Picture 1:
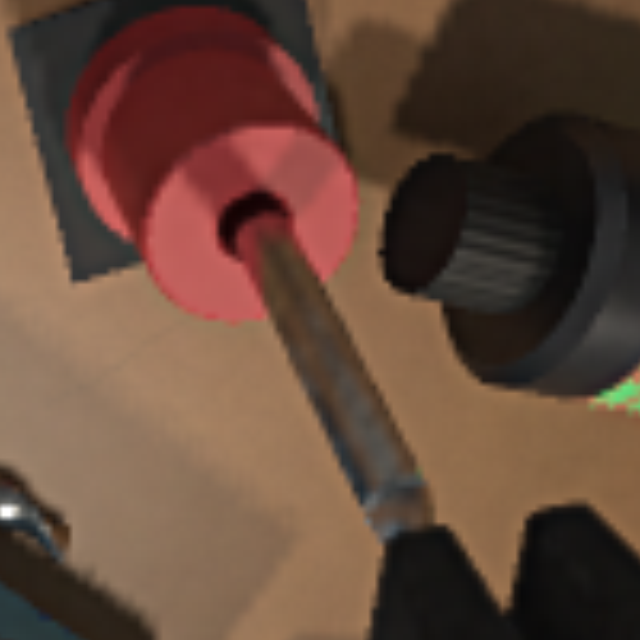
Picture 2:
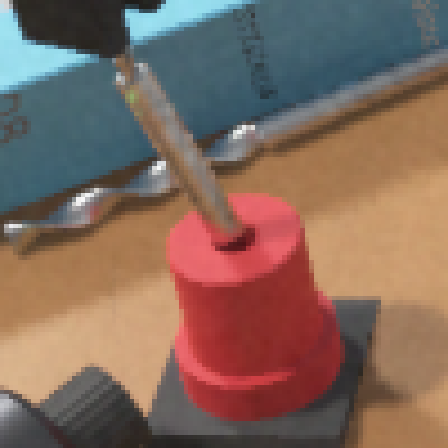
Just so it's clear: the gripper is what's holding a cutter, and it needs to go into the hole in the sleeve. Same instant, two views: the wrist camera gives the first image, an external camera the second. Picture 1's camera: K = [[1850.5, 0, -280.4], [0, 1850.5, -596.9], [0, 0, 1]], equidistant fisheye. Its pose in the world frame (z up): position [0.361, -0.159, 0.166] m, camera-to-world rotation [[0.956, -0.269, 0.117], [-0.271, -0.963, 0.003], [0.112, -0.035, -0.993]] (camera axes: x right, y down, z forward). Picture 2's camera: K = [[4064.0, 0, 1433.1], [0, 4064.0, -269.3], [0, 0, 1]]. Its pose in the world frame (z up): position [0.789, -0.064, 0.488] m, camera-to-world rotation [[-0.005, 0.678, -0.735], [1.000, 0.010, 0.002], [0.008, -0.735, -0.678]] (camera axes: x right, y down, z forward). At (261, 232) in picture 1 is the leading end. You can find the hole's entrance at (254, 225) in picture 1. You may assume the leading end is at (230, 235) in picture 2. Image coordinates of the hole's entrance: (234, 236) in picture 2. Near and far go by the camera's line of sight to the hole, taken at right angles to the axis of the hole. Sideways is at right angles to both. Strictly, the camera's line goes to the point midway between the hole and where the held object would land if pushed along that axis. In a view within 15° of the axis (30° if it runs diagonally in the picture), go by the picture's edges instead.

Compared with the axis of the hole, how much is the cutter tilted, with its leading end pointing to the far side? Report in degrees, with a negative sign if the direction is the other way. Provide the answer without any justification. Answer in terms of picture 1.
-15
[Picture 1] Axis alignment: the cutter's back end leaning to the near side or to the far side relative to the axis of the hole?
far side
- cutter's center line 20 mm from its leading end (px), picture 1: (340, 389)
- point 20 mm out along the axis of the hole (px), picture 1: (323, 331)
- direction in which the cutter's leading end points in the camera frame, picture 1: [-0.08, -0.26, 0.96]
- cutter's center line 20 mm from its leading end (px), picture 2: (169, 136)
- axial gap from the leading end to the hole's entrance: 0.7 mm
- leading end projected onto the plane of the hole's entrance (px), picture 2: (230, 238)
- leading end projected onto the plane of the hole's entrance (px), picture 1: (259, 229)
